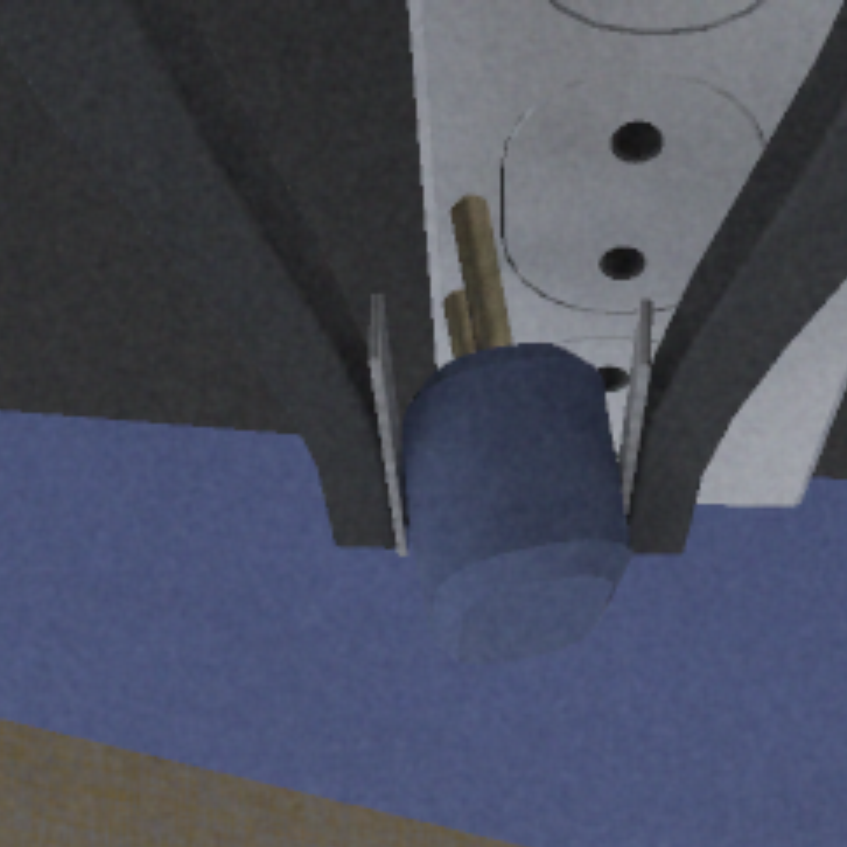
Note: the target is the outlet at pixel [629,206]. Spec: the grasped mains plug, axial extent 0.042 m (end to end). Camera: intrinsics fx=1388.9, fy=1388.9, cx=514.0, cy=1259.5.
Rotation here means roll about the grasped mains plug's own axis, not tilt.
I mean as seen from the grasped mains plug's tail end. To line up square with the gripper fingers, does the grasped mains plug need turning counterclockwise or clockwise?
Counterclockwise
